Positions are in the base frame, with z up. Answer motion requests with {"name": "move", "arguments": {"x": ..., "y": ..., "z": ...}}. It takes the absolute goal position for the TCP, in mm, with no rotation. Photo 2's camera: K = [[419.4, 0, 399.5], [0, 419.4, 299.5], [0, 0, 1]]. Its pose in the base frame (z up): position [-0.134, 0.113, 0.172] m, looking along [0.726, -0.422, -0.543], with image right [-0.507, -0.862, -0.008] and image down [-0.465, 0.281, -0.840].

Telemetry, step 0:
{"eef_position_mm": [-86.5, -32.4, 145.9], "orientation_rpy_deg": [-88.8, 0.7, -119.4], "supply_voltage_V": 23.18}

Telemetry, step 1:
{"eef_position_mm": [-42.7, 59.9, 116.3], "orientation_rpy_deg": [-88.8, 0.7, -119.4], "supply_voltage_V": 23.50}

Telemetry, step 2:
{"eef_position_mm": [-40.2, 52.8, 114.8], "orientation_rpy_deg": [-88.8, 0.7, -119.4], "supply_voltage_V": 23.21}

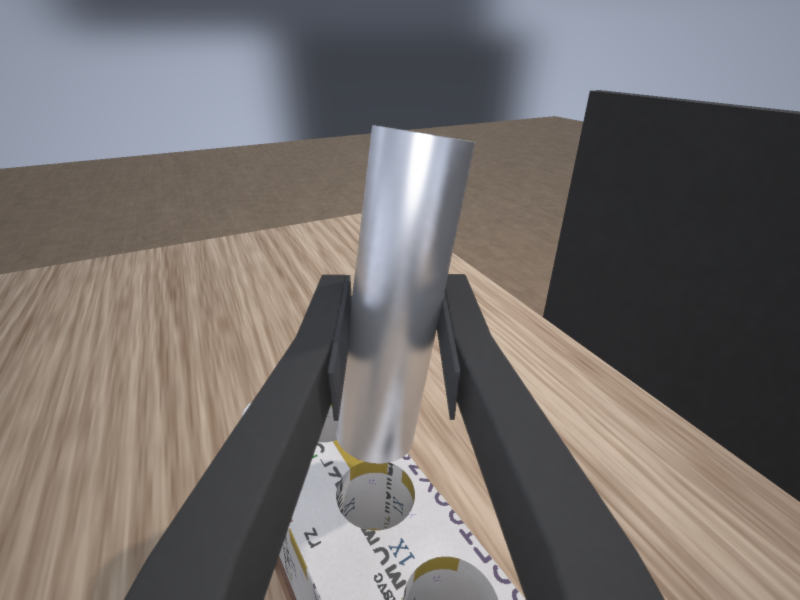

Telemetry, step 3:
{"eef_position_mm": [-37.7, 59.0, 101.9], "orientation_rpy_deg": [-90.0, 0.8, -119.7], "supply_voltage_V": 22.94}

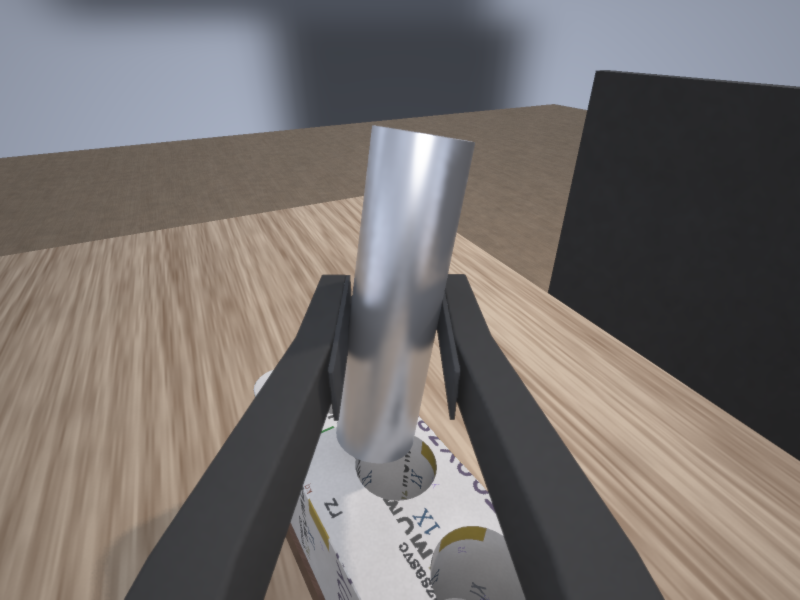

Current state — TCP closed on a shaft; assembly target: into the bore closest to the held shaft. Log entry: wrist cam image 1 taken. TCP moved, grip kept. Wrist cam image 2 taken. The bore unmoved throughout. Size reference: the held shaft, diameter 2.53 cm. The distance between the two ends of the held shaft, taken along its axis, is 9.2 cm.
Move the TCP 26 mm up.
{"name": "move", "arguments": {"x": -37.7, "y": 59.0, "z": 127.9}}
